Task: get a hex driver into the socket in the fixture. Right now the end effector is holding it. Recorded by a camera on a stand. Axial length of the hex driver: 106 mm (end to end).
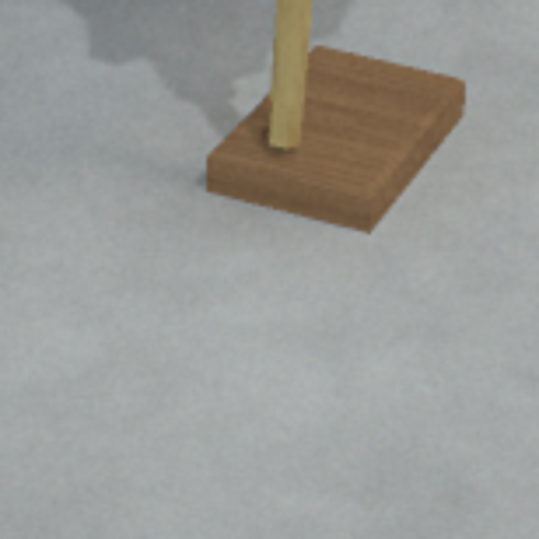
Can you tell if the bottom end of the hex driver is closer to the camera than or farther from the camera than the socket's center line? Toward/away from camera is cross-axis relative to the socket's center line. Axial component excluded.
closer
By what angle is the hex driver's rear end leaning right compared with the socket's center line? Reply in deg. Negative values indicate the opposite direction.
+4
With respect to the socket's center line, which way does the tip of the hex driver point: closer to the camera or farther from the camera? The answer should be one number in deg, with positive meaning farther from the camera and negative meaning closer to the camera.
-8
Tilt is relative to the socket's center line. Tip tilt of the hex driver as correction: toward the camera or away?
As correction, the tip should be tilted 8° away from the camera.
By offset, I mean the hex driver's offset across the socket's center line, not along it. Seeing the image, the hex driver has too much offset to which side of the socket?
The right
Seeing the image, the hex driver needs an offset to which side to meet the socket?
The left
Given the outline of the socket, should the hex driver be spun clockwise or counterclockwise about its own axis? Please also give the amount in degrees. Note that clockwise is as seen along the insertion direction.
Can't tell exactly from this view: somewhere between 18° clockwise and 29° counterclockwise. I'd look again from closer, or from another side.
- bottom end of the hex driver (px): [284, 143]
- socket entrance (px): [277, 133]
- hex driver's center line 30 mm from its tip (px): [293, 8]
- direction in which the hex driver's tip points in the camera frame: [-0.12, 0.87, 0.48]
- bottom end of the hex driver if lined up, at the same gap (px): [277, 123]
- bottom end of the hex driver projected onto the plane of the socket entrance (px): [284, 153]
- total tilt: 9°
